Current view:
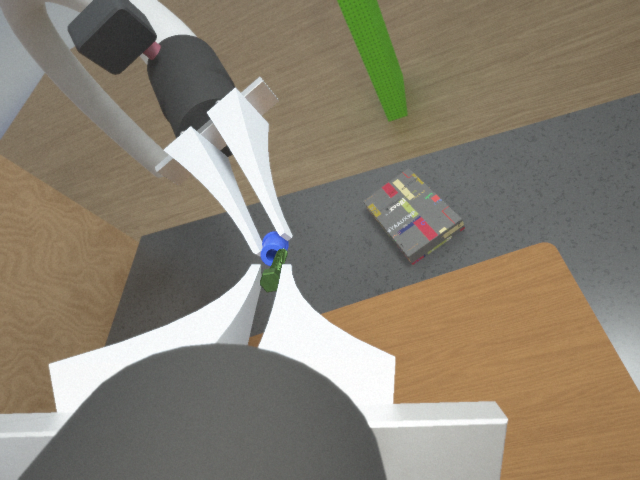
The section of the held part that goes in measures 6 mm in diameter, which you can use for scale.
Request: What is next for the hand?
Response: Swing the held part's rear end 4.0° right and 6.4° towards the camera, pivoting on its tip. Move the held part 5 mm left and 3 mm away from the camera. Then push it straight in.

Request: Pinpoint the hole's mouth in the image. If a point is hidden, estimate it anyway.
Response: [272, 255]

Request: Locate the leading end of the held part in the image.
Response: [282, 253]

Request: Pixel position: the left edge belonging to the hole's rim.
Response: [266, 253]

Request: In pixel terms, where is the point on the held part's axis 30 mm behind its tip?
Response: [273, 275]

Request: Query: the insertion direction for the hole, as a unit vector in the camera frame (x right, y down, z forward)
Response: [-0.04, -0.22, 0.97]

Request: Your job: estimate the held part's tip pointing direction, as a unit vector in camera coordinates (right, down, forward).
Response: [0.05, -0.31, 0.95]

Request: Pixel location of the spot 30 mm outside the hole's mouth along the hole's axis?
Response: [267, 271]

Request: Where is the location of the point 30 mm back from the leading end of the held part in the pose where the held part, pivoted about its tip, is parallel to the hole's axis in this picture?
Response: [279, 269]

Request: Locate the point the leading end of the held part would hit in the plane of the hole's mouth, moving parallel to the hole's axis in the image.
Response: [282, 252]

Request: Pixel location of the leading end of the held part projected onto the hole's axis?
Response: [272, 255]
